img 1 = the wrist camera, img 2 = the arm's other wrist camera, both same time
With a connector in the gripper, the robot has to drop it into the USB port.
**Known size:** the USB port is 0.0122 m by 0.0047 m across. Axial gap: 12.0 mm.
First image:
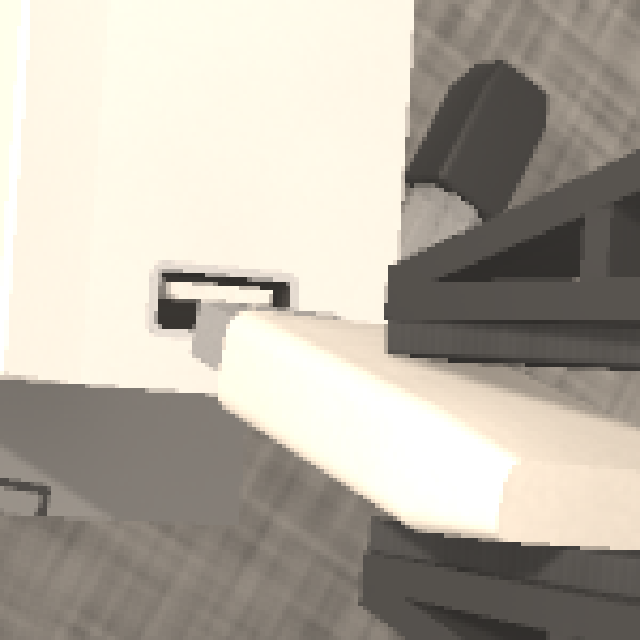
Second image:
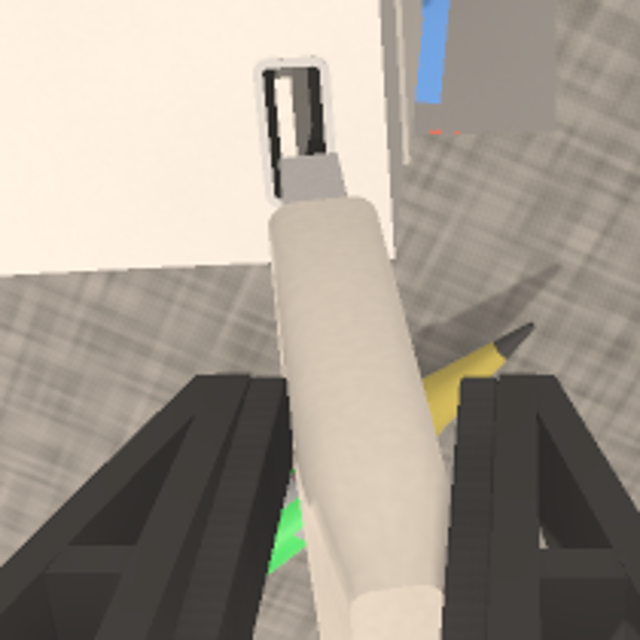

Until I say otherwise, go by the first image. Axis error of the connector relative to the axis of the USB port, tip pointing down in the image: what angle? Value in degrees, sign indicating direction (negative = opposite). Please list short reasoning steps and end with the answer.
Tip at (263, 334)
30 mm back along its center line: (441, 429)
If it were straight, that would be at (463, 349)
The difference has a component of 81.3 px down in the image
At about 15.18 px/mm, that's 81.3 / 15.18 = 5.4 mm
Its rear end leans asin(5.4 / 30) = 10° that way, so its tip points up in the image
=> -10

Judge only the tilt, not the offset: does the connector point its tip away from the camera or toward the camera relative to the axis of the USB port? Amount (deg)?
2° away

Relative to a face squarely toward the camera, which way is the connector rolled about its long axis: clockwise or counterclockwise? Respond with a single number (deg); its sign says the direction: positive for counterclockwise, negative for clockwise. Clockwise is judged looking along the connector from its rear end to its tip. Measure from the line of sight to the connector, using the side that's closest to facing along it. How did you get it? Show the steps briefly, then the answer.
Across its tip, its midline runs from (258, 362) to (268, 306)
Square to the camera, that would run from (250, 360) to (276, 309)
So it's rolled about 20° counterclockwise
=> 20

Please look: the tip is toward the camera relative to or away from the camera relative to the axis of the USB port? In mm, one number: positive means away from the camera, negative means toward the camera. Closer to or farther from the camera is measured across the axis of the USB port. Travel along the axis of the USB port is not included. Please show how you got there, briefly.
The first image: tip at (263, 334), USB port at (224, 304)
The second image: tip at (313, 222), USB port at (296, 133)
Let g be the gap along the axis, d the offset away from the first image's camera, and s the offset downward in the first image
s ≈ 2.3 mm
In the first image it looks 3.2 mm out along the axis: 0.43 g + 0.9 d - 0.01 s = 3.2
In the second image it looks 6.4 mm out along the axis: 0.43 g - 0.85 d - 0.29 s = 6.4
Solving: g = 12.1 mm, d = -2.2 mm
=> -2.2

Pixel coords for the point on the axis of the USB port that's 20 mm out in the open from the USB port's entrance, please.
(336, 309)

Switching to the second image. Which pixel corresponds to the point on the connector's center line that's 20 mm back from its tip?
(340, 367)

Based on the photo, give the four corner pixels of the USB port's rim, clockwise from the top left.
(262, 68), (319, 65), (330, 197), (275, 199)

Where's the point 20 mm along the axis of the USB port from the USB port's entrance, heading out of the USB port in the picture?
(269, 250)

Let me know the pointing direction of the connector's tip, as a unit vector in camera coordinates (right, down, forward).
[-0.20, -0.64, 0.74]

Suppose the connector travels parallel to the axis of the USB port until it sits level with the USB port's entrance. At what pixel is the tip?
(326, 154)

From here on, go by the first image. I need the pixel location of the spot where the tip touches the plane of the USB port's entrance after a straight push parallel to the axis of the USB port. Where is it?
(199, 330)
